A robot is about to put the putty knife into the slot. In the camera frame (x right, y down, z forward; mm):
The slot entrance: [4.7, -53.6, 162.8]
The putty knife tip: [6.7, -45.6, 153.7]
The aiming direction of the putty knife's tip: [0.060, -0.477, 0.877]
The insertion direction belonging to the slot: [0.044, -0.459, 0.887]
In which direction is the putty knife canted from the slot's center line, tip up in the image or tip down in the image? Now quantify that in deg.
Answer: Up, 1 degree
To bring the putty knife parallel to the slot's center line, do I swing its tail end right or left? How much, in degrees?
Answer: Right, 1 degree
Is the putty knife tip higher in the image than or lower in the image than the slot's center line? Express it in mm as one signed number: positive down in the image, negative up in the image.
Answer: 2.9
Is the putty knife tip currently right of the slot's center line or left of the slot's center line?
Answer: Right
